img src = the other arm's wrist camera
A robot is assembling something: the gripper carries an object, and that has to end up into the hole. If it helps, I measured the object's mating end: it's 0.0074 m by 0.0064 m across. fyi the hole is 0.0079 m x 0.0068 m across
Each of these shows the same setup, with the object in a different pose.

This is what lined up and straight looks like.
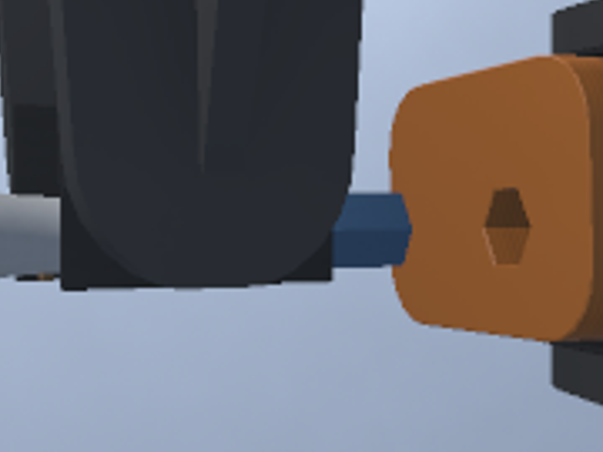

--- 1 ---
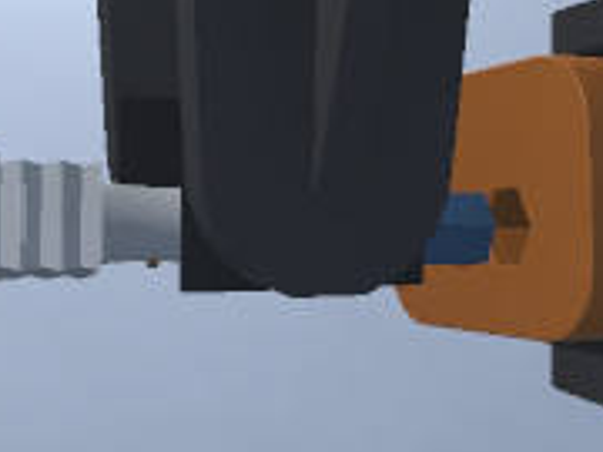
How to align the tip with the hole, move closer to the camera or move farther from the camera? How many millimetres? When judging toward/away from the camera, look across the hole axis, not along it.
1.8 mm closer

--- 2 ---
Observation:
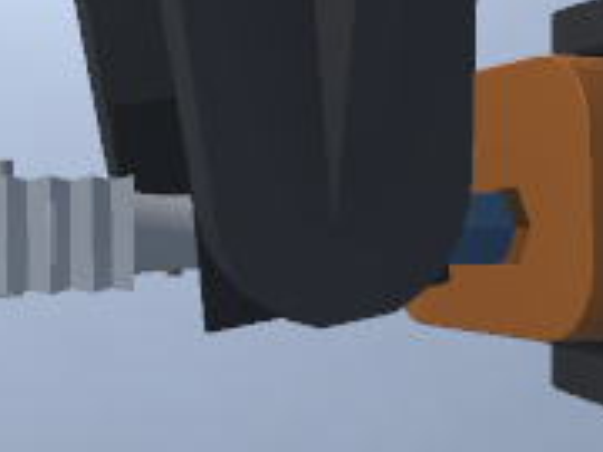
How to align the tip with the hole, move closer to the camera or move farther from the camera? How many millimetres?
0.0 mm

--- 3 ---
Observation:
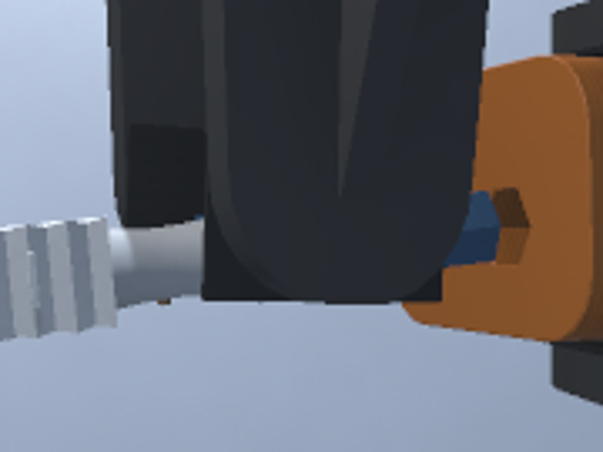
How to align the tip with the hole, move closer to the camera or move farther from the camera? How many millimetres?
1.4 mm closer

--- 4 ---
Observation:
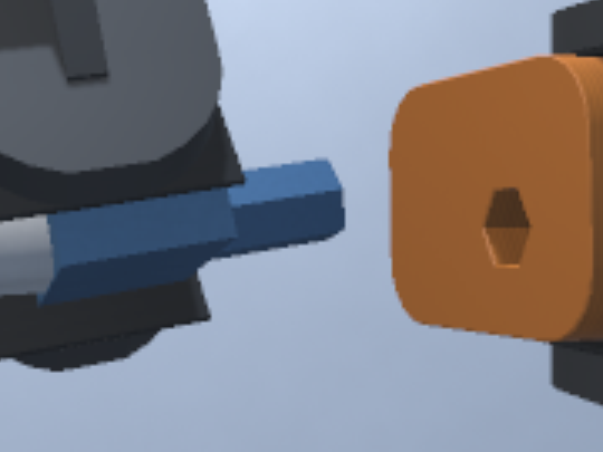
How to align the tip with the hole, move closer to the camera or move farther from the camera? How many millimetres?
0.1 mm closer

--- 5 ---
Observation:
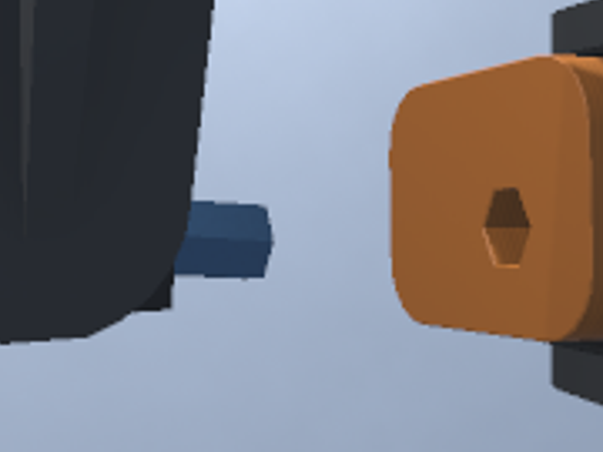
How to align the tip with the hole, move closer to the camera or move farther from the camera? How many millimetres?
6.1 mm closer

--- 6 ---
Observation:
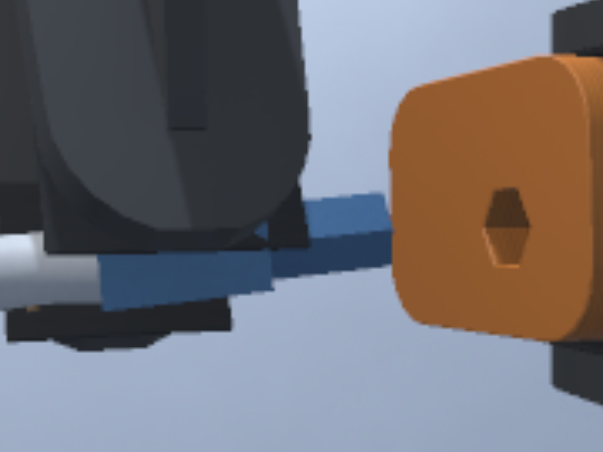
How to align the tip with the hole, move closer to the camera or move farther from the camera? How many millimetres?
0.0 mm

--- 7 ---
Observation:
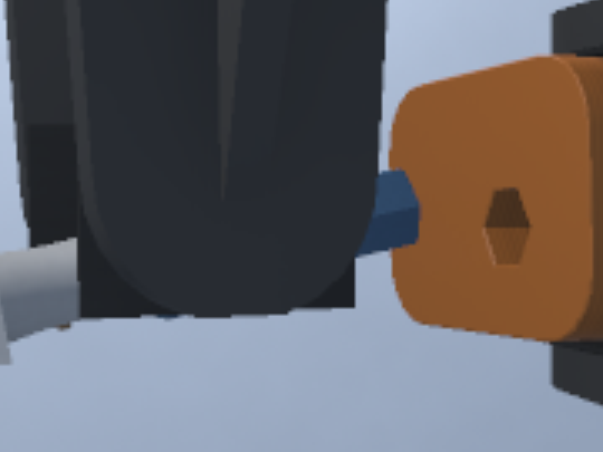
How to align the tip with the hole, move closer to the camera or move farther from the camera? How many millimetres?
2.2 mm farther
